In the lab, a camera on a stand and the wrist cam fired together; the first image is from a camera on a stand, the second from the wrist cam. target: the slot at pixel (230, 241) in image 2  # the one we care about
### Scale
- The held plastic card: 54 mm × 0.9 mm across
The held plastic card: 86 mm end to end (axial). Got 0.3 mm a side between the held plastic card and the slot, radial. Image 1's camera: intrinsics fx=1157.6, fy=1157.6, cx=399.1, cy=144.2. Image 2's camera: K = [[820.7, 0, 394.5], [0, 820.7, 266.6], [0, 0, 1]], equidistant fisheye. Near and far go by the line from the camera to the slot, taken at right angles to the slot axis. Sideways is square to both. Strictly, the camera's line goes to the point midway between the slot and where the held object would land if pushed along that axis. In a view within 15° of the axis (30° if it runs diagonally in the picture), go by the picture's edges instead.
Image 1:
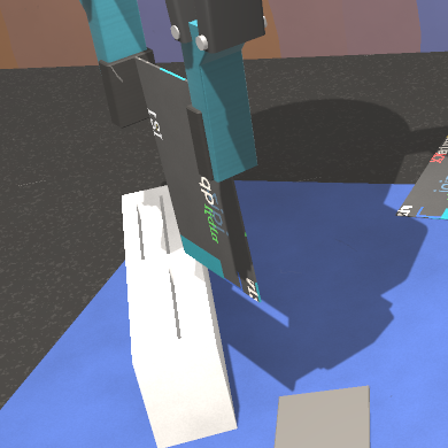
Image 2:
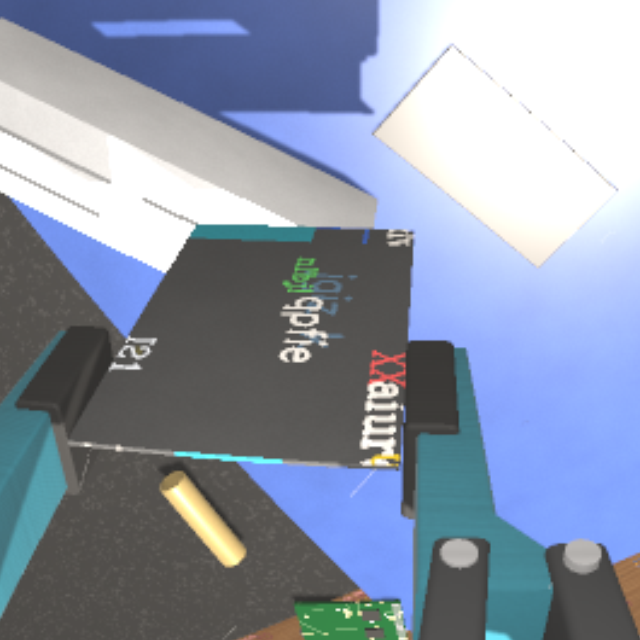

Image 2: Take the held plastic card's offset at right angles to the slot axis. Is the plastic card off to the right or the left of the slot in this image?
The right
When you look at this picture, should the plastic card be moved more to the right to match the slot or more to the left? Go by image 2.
left
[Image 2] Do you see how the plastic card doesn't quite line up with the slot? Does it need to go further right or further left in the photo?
It needs to go further left.
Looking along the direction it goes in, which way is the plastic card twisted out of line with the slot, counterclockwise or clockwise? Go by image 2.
It's twisted 26° counterclockwise out of line.
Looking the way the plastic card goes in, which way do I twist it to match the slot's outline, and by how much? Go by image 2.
Clockwise, 26°
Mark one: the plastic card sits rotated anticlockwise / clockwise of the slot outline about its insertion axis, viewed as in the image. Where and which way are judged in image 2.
anticlockwise
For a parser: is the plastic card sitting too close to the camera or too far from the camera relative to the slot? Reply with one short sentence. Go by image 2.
It is too close to the camera.
